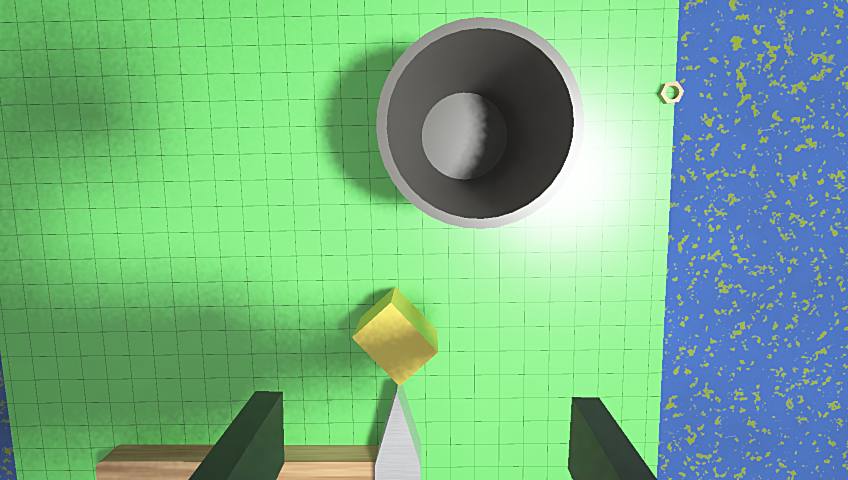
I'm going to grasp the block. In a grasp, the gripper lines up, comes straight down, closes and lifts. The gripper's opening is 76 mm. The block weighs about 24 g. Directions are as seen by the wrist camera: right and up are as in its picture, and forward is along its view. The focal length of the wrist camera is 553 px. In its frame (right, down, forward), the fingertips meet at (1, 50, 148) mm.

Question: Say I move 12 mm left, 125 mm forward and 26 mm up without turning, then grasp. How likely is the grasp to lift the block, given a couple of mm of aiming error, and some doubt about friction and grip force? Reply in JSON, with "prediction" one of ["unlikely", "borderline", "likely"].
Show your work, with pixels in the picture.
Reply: Open fingertips: (324, 287) and (477, 289)
Their height above the table: 14 mm
Way in: clear.
The fingers overlap it by 20 mm from their tips.
They only catch its edge, so the first finger pushes it aside.
Answer: {"prediction": "unlikely"}
